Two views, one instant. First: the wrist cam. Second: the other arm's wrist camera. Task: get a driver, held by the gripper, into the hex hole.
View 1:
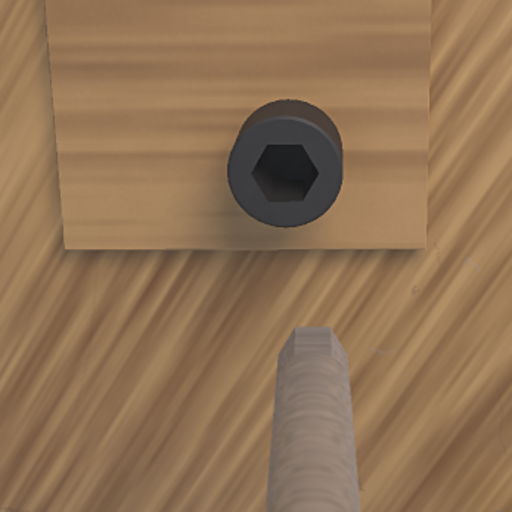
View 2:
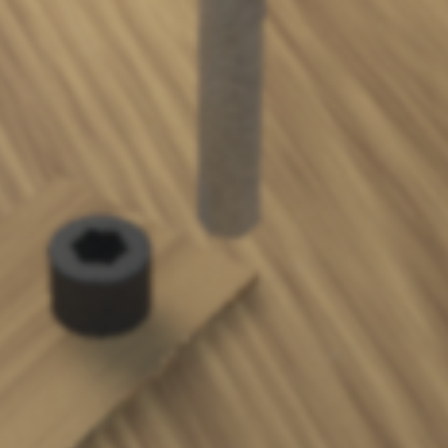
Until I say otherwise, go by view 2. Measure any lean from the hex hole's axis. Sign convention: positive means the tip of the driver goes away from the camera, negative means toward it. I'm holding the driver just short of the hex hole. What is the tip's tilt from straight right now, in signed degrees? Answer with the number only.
-2

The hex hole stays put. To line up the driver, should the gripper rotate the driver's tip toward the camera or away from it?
Rotate the tip 2° away from the camera.

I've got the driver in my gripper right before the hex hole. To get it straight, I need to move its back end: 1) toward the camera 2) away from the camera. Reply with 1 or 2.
1

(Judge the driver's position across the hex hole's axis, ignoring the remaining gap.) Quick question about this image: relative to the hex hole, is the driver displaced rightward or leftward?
It's displaced rightward.

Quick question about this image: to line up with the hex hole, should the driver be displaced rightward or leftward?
It should be displaced leftward.

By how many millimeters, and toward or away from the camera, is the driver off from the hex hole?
9.7 mm toward the camera.

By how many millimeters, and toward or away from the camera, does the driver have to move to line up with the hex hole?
9.7 mm away from the camera.
